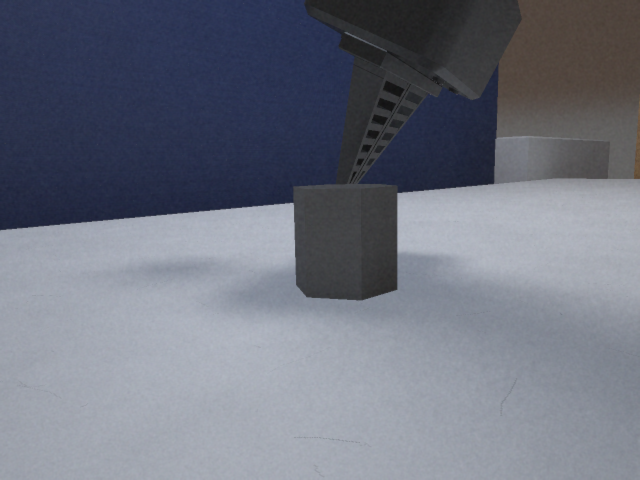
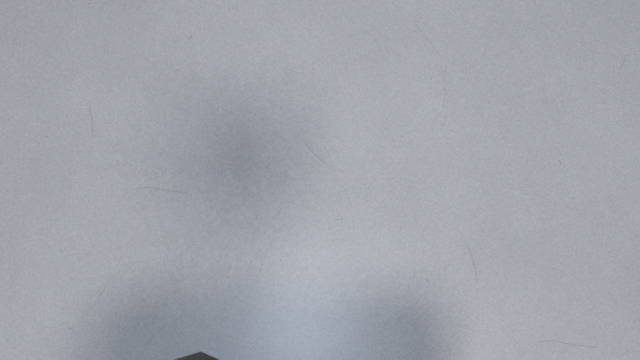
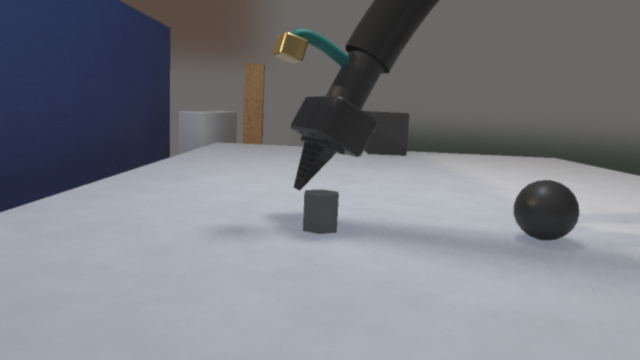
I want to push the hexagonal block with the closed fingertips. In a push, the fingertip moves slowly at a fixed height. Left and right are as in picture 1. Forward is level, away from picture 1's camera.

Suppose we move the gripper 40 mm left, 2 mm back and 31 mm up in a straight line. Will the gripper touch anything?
No.
